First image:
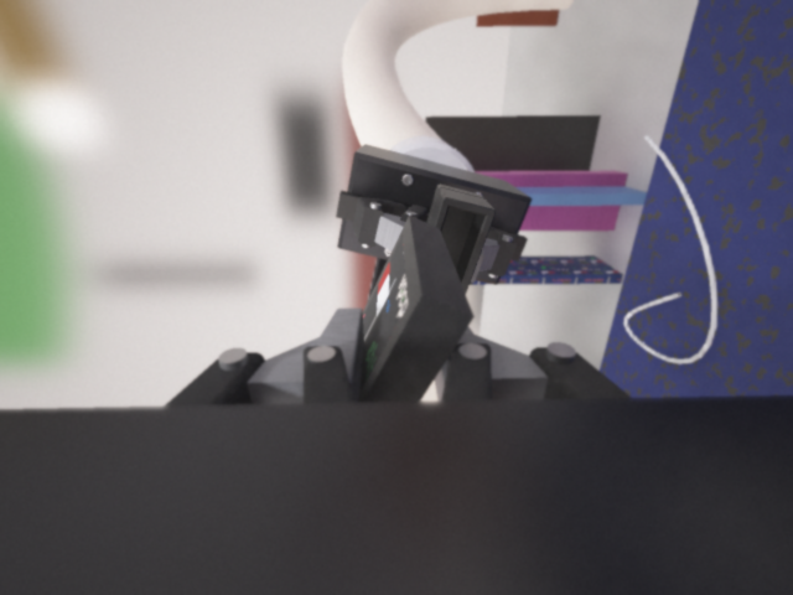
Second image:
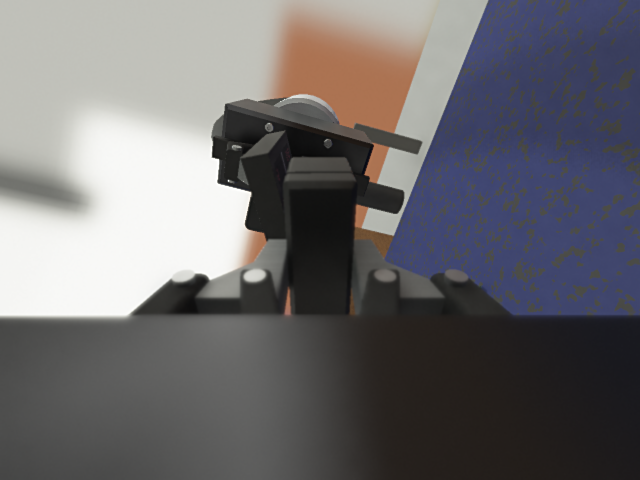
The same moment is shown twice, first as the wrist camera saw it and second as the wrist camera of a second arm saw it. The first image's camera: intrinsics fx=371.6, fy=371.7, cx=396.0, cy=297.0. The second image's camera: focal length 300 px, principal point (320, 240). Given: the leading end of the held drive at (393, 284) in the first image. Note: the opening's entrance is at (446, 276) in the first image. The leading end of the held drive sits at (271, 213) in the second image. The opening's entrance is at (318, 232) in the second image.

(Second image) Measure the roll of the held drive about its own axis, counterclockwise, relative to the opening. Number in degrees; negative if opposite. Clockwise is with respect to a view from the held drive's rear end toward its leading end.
-11
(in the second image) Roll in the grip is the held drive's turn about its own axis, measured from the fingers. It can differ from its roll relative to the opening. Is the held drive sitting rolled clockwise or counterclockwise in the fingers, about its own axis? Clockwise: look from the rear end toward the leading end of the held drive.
clockwise
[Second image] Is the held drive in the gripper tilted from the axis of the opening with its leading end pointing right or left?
left
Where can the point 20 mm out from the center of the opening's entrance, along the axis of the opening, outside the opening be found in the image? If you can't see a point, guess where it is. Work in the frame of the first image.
(452, 304)
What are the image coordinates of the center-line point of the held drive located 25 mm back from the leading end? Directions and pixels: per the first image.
(393, 326)
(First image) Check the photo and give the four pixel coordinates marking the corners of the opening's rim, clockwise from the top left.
(449, 207), (485, 216), (443, 335), (412, 328)
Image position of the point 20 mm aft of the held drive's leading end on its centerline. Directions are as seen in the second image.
(278, 195)
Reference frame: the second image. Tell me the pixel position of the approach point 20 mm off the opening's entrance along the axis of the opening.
(318, 209)
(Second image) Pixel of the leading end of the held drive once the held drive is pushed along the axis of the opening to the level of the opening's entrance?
(266, 227)
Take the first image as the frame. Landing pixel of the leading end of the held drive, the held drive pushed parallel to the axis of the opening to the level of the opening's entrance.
(394, 270)
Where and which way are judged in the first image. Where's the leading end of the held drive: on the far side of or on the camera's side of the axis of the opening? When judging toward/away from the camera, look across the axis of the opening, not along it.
camera's side
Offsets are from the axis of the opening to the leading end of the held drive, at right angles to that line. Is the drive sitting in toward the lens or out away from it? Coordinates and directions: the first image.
in
